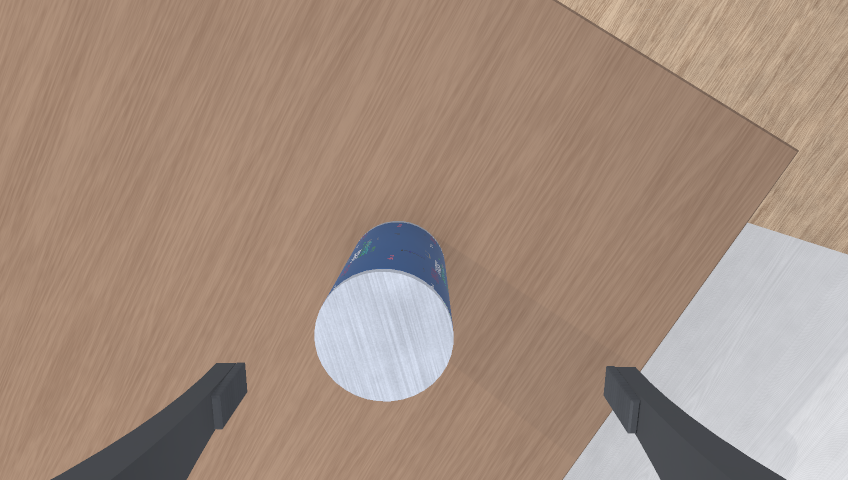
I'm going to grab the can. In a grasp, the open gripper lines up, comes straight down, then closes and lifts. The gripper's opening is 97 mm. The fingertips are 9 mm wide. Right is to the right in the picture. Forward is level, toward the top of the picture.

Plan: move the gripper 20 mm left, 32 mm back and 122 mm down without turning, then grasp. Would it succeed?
Yes

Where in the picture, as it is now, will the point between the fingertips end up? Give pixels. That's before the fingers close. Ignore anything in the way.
(387, 319)

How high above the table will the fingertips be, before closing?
99 mm

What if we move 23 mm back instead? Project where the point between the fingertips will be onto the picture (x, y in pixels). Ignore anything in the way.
(425, 452)

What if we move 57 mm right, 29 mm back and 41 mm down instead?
(584, 396)

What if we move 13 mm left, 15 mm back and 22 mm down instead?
(385, 386)

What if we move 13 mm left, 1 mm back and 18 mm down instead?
(383, 352)
